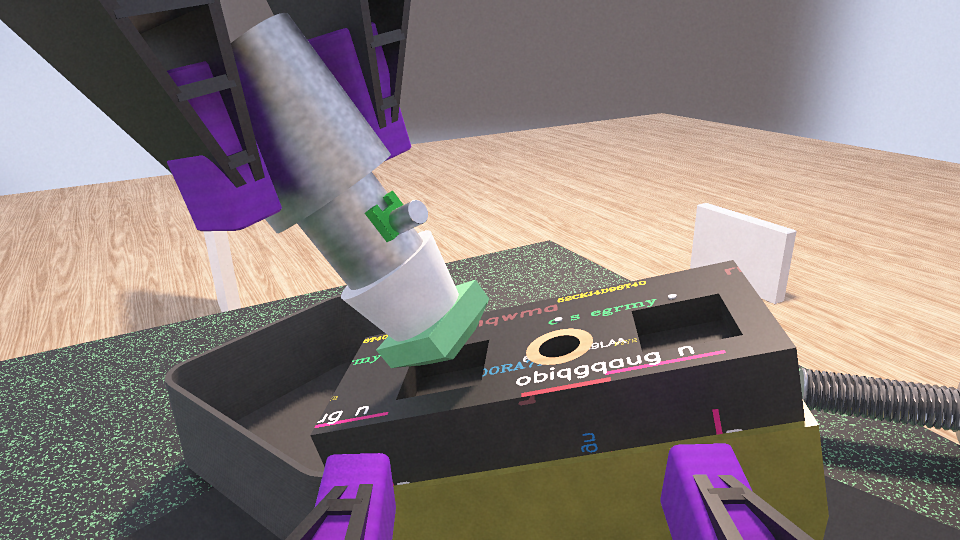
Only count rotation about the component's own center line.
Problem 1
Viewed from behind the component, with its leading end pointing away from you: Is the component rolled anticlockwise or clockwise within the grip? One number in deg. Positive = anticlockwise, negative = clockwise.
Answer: -1.4
